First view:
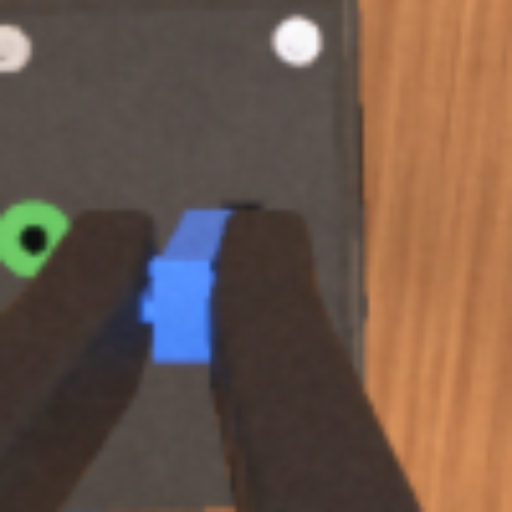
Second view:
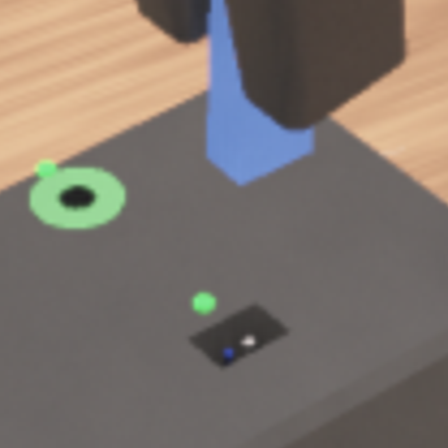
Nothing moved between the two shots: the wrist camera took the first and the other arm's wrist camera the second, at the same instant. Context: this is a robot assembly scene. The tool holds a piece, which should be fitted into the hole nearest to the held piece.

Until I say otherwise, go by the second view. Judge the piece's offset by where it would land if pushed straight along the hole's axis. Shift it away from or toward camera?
Toward
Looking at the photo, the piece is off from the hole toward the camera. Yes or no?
No
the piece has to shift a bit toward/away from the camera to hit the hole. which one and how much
toward, 3.7 mm
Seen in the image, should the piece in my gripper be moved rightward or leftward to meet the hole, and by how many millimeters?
Leftward, 1.6 mm
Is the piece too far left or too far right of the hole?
right
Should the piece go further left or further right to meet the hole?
left
